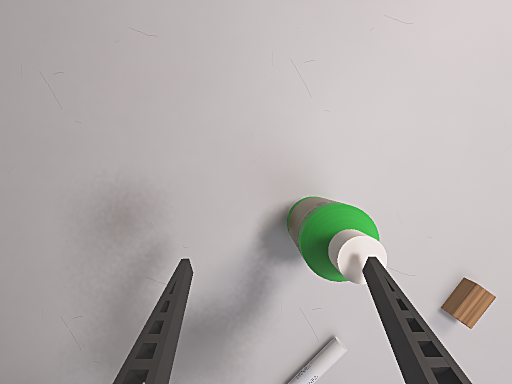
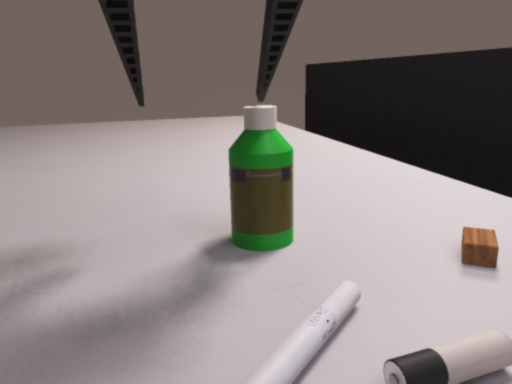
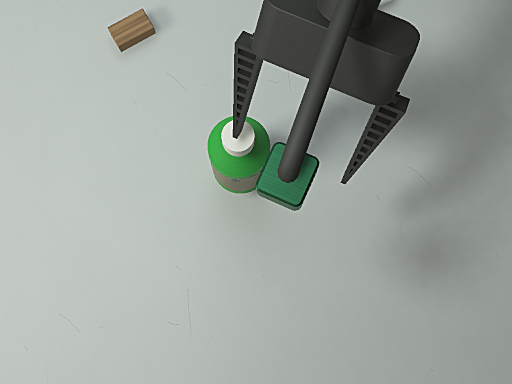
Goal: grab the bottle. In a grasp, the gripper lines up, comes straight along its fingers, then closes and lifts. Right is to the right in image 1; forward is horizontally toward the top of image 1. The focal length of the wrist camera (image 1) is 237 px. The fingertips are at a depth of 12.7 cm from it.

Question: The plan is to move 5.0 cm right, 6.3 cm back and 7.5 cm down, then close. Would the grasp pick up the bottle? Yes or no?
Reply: No

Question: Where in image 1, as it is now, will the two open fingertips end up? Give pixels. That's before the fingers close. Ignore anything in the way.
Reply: (274, 306) and (382, 305)

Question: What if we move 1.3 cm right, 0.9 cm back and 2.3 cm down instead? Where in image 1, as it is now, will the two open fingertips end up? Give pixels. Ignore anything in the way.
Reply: (222, 266) and (369, 265)

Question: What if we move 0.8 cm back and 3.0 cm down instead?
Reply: (204, 261) and (344, 259)
